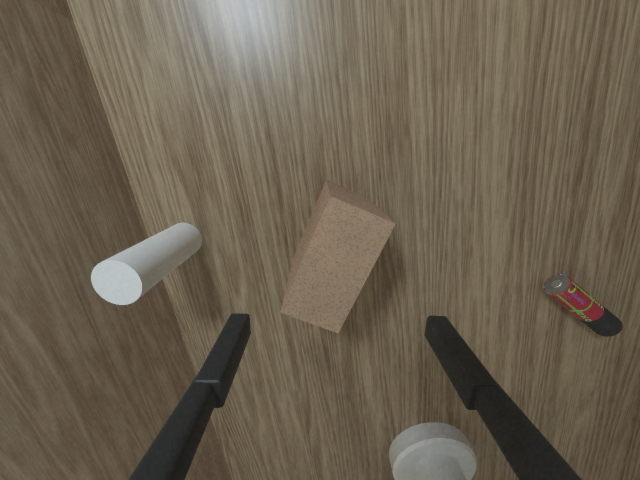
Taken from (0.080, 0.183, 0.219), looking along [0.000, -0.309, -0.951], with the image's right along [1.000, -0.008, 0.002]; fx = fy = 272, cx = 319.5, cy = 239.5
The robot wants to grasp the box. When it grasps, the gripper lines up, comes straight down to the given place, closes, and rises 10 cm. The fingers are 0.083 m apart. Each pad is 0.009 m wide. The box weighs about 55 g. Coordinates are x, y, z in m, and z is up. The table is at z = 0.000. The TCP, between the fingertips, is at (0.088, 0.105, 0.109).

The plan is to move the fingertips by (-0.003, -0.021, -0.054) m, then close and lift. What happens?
It slips out as the fingers close.

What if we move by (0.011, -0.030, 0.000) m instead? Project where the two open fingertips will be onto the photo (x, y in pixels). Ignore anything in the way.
(276, 374) and (439, 375)

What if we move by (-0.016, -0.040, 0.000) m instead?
(227, 389) and (387, 391)

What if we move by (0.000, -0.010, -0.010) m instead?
(257, 329) and (415, 330)

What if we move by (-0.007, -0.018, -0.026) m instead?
(252, 324) and (394, 325)

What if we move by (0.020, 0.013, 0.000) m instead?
(291, 298) and (471, 300)

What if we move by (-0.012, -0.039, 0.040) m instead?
(203, 477) and (422, 478)

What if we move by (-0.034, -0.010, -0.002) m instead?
(183, 339) and (352, 341)

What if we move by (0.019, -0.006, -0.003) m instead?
(291, 331) and (459, 332)
